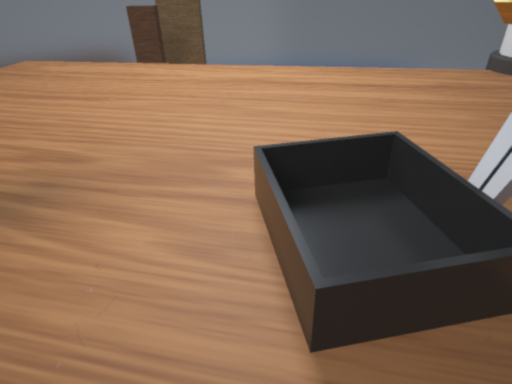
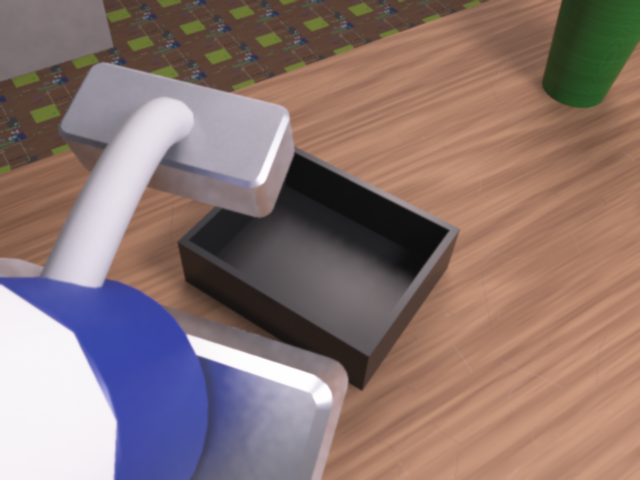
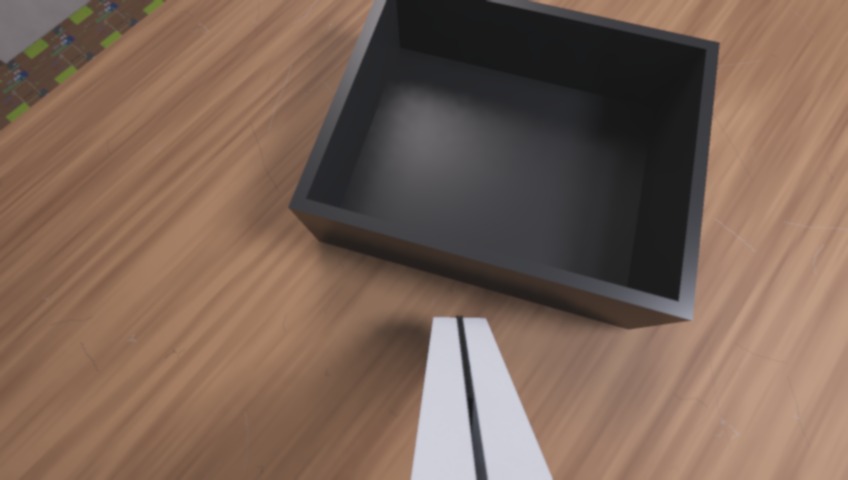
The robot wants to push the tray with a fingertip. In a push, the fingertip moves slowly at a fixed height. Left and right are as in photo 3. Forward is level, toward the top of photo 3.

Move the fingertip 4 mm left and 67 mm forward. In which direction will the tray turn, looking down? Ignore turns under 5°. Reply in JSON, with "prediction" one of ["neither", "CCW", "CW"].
{"prediction": "CW"}

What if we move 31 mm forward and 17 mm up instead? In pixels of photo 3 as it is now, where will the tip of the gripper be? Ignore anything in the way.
[460, 220]

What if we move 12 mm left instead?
[420, 332]
